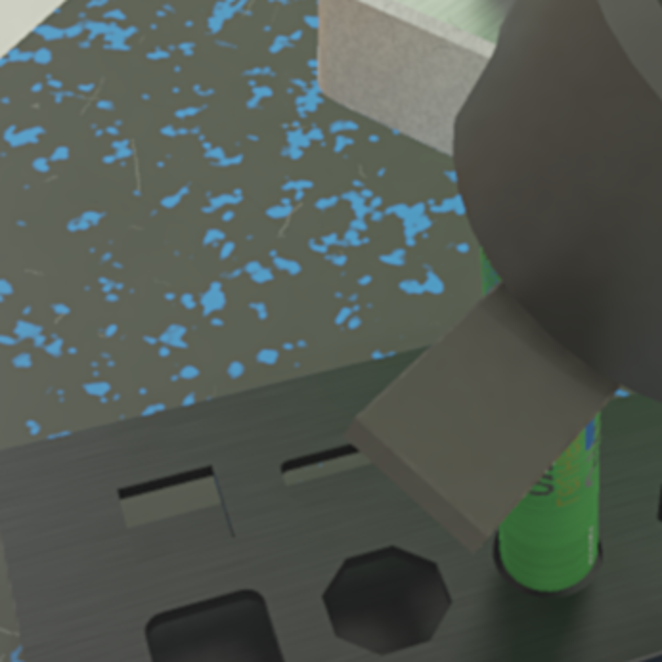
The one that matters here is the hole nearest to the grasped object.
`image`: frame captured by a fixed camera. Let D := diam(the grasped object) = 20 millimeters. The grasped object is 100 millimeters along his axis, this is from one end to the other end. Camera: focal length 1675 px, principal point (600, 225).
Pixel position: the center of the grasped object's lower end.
(548, 547)

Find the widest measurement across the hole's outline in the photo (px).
110 px

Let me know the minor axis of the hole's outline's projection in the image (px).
90 px

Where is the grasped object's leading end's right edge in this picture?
(597, 550)

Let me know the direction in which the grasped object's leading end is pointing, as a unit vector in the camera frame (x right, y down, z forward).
[-0.01, 0.65, 0.76]

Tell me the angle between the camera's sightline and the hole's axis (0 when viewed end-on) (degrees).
36°

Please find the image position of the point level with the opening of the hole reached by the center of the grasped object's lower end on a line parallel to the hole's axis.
(548, 551)

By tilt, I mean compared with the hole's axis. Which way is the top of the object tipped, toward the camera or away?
toward

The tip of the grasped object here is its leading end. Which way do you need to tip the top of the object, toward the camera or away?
away

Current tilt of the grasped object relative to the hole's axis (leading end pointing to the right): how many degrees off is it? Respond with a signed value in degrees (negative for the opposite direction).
+4

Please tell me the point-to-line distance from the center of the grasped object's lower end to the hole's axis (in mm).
0.2 mm
